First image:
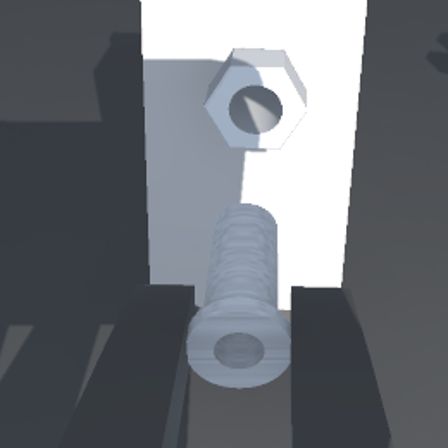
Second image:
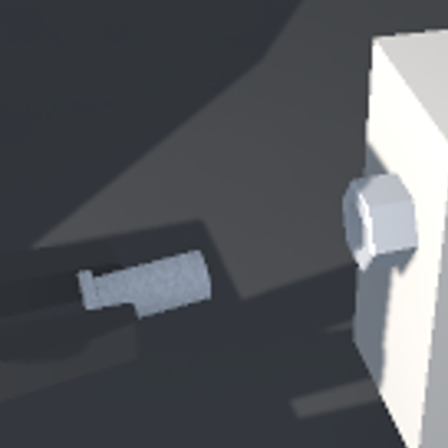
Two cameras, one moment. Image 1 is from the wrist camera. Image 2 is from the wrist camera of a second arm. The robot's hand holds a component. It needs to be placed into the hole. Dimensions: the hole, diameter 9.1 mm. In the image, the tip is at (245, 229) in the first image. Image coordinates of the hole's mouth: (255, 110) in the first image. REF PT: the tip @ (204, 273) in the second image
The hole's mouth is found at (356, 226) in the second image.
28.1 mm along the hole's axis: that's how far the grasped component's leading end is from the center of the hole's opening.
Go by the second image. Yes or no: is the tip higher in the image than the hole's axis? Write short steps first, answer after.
Tip at (204, 273), hole at (356, 226)
Gap along the axis ≈ 28.1 mm
Pushed straight in, it lands at (354, 244)
Its miss has a component of 17.5 px toward the bottom of the picture
Scale that way ≈ 5.32 px/mm
Offset = 17.5 / 5.32 = 3.3 mm
=> No

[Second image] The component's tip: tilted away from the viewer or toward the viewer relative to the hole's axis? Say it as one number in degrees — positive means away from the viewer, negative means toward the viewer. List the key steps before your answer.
If it were straight, the component would be seen about 81° from end-on
It's seen about 83° from end-on
Its back end leans 83 - 81 = 2° away from the viewer, so its tip points toward the viewer
=> -2

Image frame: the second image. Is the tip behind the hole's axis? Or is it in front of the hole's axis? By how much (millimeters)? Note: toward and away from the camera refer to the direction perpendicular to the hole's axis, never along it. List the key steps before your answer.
The second image: tip at (204, 273), hole at (356, 226)
The first image: tip at (245, 229), hole at (255, 110)
Let g be the gap along the axis, d the offset away from the second image's camera, and s the offset downward in the second image
s ≈ 3.3 mm
In the second image it looks 27.8 mm out along the axis: 0.96 g + 0.29 d = 27.8
In the first image it looks 0.2 mm across the axis (right is positive): -0.72 d + 0.69 s = 0.2
Solving: g = 28.1 mm, d = 2.9 mm
=> Behind, 2.9 mm

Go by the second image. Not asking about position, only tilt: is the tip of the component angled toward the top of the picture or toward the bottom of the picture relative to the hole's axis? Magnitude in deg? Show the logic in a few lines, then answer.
Tip at (204, 273)
20 mm back along its center line: (88, 305)
If it were straight, that would be at (86, 296)
The difference has a component of 9.7 px toward the bottom of the picture
At about 5.84 px/mm, that's 9.7 / 5.84 = 1.7 mm
Its back end leans asin(1.7 / 20) = 5° that way, so its tip points toward the top of the picture
=> Up, 5 degrees
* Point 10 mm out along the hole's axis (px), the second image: (304, 236)
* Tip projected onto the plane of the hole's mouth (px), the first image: (254, 133)

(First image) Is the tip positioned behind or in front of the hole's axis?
Behind

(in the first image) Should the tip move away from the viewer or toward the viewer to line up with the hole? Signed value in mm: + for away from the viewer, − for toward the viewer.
-4.4
